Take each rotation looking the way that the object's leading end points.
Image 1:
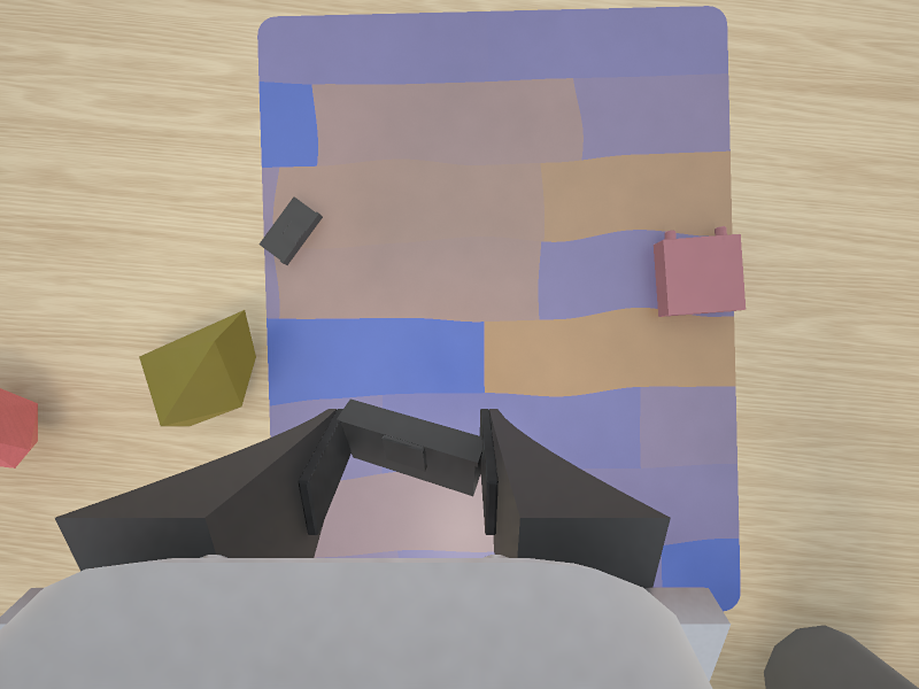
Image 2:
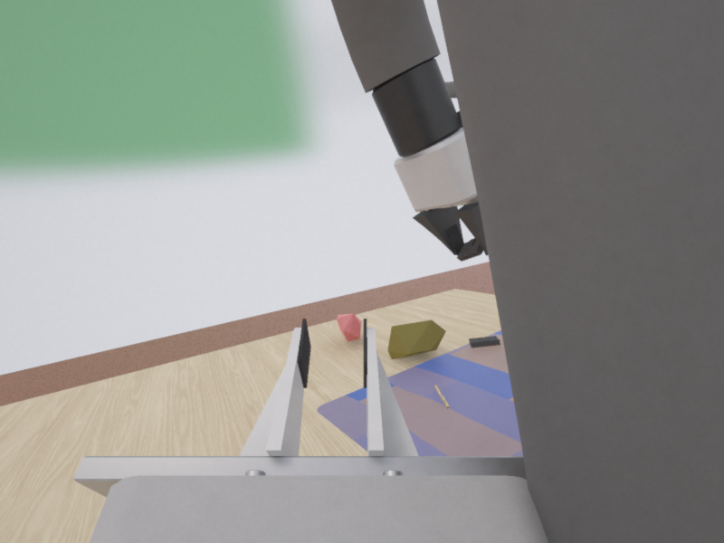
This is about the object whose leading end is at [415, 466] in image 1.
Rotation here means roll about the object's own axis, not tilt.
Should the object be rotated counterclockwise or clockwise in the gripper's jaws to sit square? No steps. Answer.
Counterclockwise
